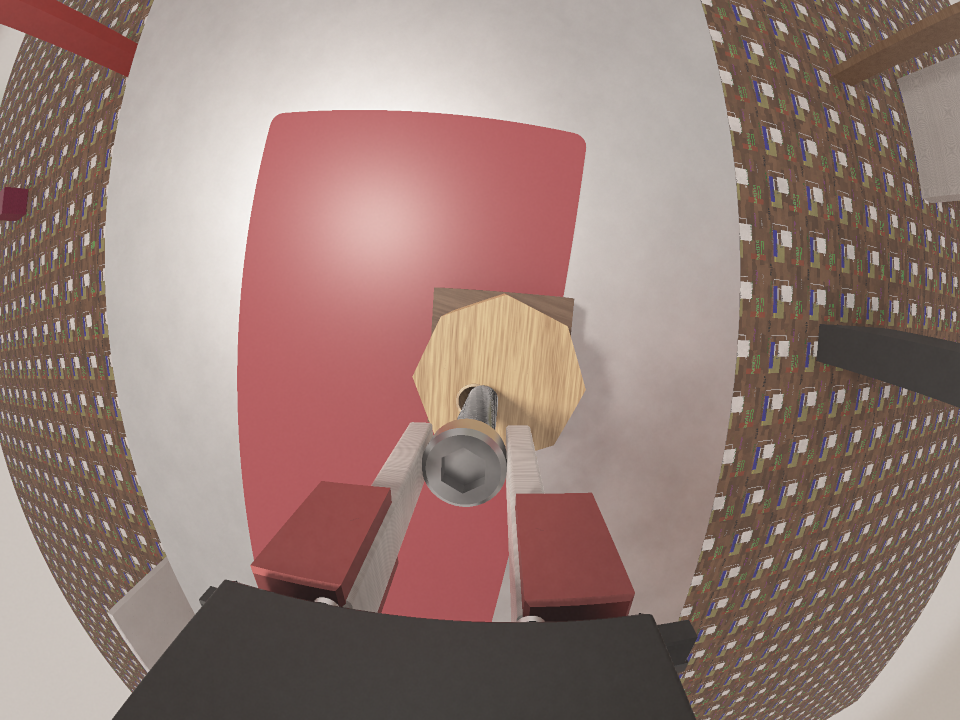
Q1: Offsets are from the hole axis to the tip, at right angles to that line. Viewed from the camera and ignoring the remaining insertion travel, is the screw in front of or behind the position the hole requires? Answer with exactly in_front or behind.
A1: in_front

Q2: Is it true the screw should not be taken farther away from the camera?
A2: No

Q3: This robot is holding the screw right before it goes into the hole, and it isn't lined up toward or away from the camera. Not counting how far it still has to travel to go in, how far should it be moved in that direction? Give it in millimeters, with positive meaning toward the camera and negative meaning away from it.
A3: -3.5 mm

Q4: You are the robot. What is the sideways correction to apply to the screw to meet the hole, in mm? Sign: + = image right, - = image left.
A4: -5.7 mm

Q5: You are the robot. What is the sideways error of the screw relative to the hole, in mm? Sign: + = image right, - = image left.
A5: +5.7 mm

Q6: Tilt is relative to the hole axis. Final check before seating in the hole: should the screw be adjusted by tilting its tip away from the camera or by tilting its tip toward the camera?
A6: It should be adjusted by tilting its tip 4° toward the camera.

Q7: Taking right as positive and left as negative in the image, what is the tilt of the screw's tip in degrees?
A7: 2°

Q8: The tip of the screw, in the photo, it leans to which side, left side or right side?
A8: right
